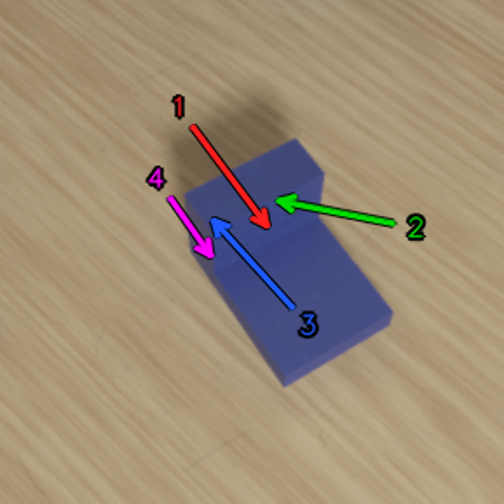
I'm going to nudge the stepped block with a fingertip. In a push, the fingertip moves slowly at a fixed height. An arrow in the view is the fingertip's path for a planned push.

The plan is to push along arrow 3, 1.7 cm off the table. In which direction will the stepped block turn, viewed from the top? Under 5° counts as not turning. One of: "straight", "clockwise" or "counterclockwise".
clockwise
